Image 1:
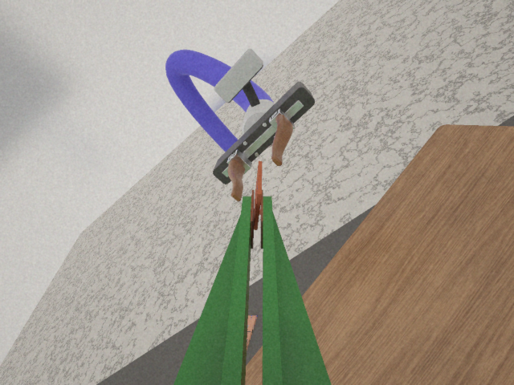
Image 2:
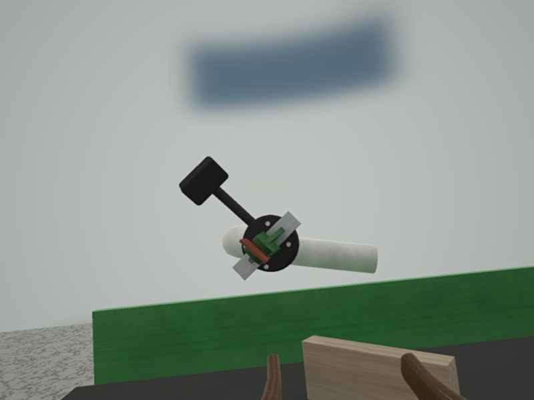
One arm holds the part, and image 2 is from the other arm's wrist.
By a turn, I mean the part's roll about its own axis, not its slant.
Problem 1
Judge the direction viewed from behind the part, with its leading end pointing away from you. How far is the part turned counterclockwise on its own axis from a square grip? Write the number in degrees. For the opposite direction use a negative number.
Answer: -5
